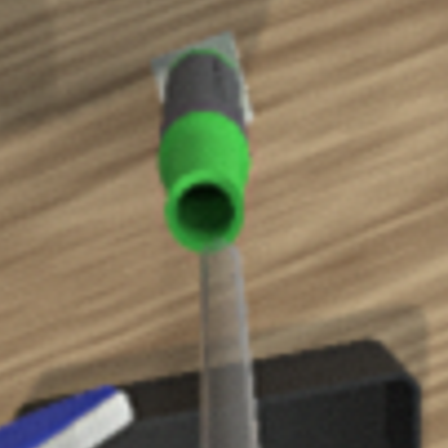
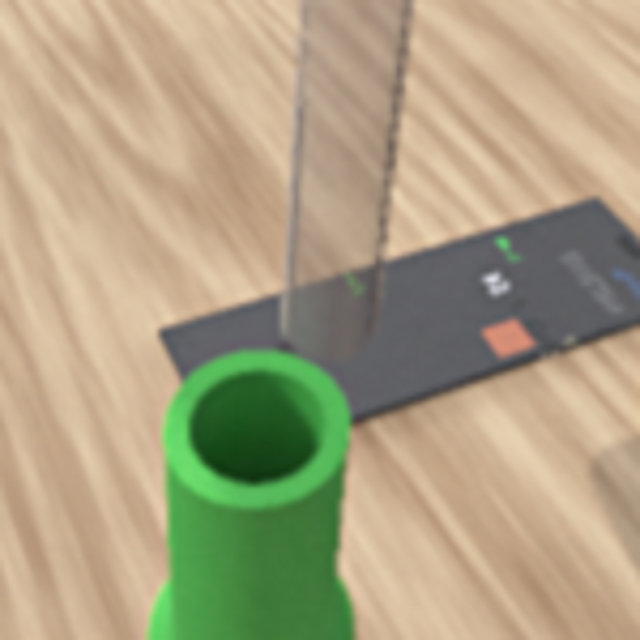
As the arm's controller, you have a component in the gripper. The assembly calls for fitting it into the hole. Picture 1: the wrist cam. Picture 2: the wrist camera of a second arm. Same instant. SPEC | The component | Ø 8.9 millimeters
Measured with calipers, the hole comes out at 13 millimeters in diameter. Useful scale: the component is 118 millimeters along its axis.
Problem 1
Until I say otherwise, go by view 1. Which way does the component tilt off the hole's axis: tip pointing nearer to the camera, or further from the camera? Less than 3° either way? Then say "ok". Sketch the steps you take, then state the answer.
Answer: Tip at (220, 261)
50 mm back along its center line: (225, 364)
If it were straight, that would be at (225, 360)
The difference has a component of 3.5 px further from the camera
At about 5.33 px/mm, that's 3.5 / 5.33 = 0.7 mm
Its back end leans asin(0.7 / 50) = 1° that way, so its tip points nearer to the camera
Answer: ok
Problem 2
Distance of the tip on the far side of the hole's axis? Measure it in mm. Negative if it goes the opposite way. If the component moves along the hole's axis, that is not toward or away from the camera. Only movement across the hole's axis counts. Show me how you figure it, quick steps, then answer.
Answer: View 1: tip at (220, 261), hole at (204, 212)
View 2: tip at (329, 322), hole at (257, 425)
Let g be the gap along the axis, d the offset away from view 1's camera, and s the offset to the right in view 1
s ≈ 3.0 mm
In view 1 it looks 9.6 mm out along the axis: 0.29 g + 0.96 d - 0.02 s = 9.6
In view 2 it looks 9.2 mm out along the axis: 0.58 g + 0.11 d + 0.81 s = 9.2
Solving: g = 10.4 mm, d = 6.9 mm
Answer: +6.9
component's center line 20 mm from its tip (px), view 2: (342, 169)
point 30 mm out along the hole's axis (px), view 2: (262, 205)
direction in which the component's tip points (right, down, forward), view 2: [-0.12, 0.77, 0.62]
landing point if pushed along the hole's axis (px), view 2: (325, 391)
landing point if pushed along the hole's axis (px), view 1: (219, 244)
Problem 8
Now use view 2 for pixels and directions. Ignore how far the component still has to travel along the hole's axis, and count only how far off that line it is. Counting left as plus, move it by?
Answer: 6.3 mm
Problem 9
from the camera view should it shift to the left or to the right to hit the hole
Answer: to the left
